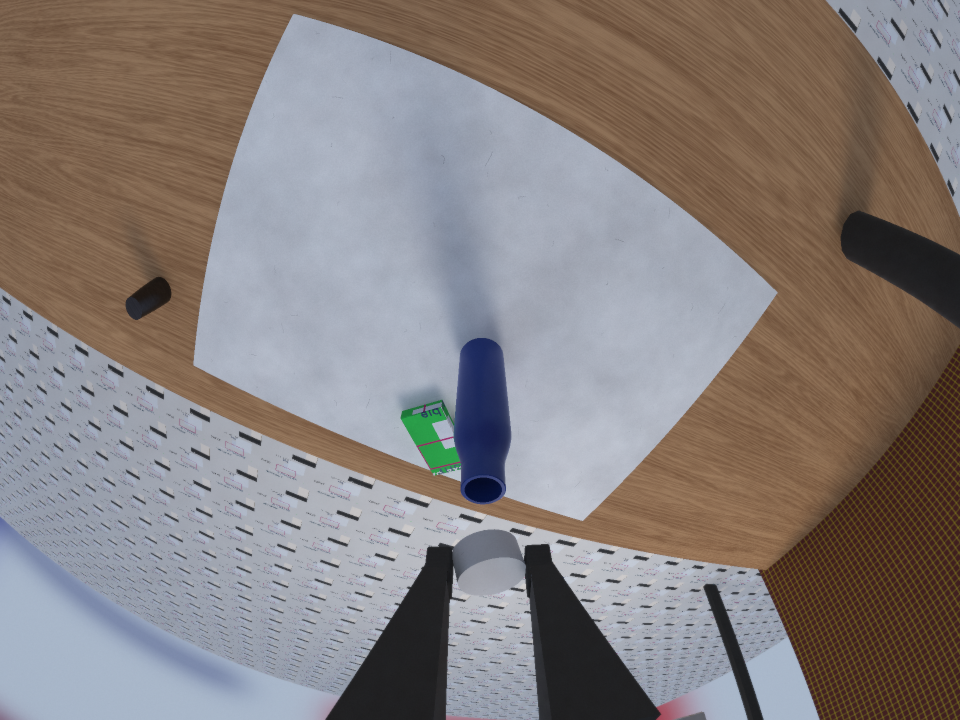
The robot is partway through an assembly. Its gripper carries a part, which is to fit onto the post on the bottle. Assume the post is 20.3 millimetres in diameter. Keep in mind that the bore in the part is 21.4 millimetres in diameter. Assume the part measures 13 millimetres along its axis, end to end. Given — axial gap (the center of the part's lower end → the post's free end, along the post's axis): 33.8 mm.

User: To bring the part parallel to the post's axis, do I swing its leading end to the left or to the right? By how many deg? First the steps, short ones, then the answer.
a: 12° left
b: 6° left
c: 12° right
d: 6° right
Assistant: Leading end at (484, 549)
10 mm back along its center line: (490, 570)
If it were straight, that would be at (485, 571)
The difference has a component of 5.6 px to the right
At about 2.73 px/mm, that's 5.6 / 2.73 = 2.1 mm
Its back end leans asin(2.1 / 10) = 12° that way, so its leading end points to the left
So: c

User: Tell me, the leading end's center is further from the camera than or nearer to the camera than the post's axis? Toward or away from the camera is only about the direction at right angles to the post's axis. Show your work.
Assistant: Leading end at (484, 549), post at (483, 490)
Gap along the axis ≈ 33.8 mm
Pushed straight on, it lands at (483, 486)
Its miss has a component of 3.5 px nearer to the camera
Scale that way ≈ 1.51 px/mm
Offset = 3.5 / 1.51 = 2.3 mm
So: nearer

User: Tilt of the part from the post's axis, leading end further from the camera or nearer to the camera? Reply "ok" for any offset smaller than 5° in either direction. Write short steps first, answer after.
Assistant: Leading end at (484, 549)
10 mm back along its center line: (490, 570)
If it were straight, that would be at (485, 571)
The difference has a component of 0.4 px nearer to the camera
At about 1.35 px/mm, that's 0.4 / 1.35 = 0.3 mm
Its back end leans asin(0.3 / 10) = 2° that way, so its leading end points further from the camera
So: ok
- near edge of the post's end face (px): (483, 475)
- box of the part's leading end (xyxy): [451, 528, 516, 568]
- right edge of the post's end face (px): (505, 489)
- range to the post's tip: 18.6 cm
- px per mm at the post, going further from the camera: 1.5
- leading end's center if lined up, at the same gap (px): (484, 553)
